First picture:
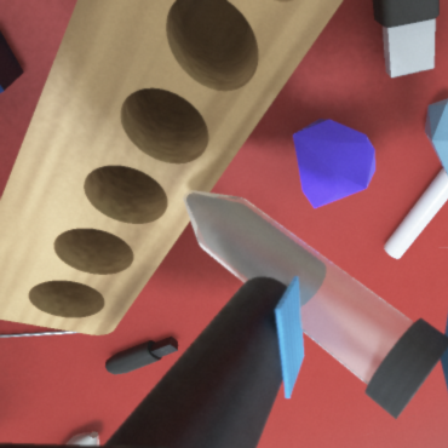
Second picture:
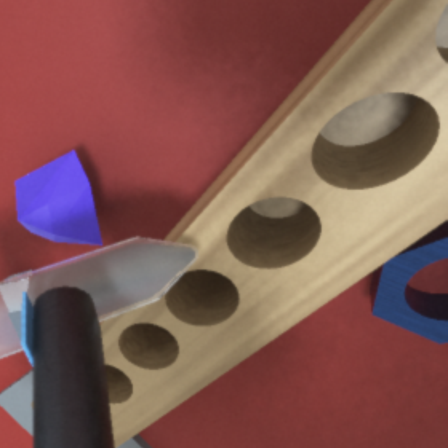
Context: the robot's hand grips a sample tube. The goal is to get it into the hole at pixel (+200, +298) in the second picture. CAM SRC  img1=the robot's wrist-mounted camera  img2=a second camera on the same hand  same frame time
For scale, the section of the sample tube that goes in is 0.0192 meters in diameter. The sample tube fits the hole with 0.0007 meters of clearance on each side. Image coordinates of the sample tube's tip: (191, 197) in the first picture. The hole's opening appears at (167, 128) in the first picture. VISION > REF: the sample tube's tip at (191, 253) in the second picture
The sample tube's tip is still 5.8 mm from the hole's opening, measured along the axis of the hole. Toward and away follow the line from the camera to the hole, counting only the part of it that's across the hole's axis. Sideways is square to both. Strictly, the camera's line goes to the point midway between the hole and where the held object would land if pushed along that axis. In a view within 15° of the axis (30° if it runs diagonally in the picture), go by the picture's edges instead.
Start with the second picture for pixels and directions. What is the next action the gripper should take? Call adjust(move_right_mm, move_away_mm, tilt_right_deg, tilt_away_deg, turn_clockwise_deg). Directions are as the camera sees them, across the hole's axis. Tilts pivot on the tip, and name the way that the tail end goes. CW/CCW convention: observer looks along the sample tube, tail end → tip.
adjust(7.3, 16.8, 34, -8, 0)
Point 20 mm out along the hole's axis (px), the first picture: (160, 164)
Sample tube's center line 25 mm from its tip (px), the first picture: (245, 239)
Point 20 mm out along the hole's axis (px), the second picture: (187, 332)
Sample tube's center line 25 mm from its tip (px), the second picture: (119, 278)
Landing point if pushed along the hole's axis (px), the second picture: (195, 245)
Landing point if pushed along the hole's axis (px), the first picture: (191, 187)
